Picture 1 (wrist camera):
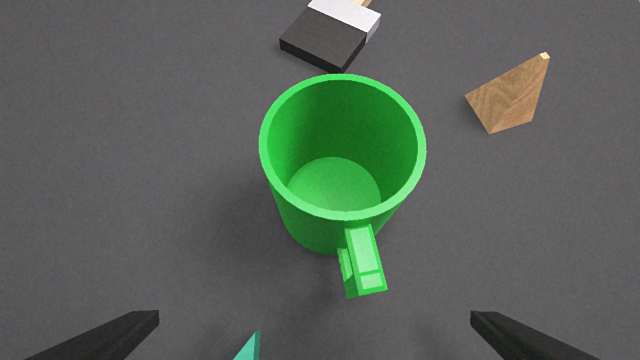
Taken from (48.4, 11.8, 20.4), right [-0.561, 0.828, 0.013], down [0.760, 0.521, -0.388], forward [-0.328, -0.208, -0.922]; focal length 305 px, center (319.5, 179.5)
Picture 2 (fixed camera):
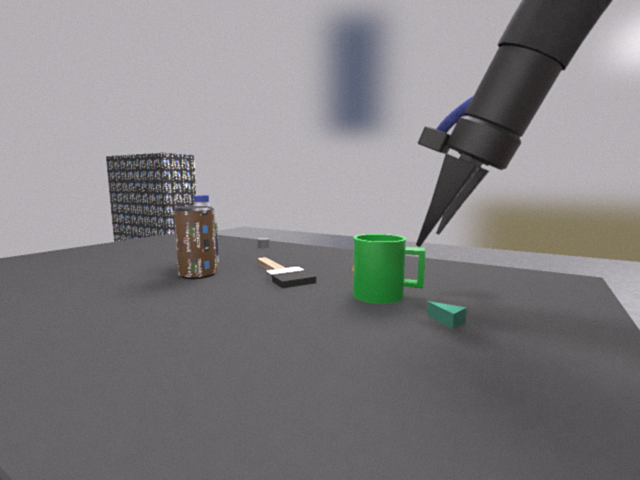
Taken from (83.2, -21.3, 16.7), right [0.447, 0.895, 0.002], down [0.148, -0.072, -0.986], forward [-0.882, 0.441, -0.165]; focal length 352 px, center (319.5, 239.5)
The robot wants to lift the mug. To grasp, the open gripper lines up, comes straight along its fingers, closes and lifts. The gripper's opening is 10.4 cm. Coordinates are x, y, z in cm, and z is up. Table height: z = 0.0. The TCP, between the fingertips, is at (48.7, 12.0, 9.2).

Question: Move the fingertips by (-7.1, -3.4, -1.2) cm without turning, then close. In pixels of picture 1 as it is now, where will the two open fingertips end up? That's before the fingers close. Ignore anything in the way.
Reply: (230, 134) and (451, 136)

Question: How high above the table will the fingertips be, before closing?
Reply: 8.0 cm

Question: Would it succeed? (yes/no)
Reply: yes

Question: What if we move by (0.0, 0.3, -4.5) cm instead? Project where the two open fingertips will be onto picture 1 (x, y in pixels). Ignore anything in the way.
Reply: (209, 318) and (431, 318)

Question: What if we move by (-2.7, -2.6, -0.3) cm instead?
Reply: (166, 210) and (431, 212)
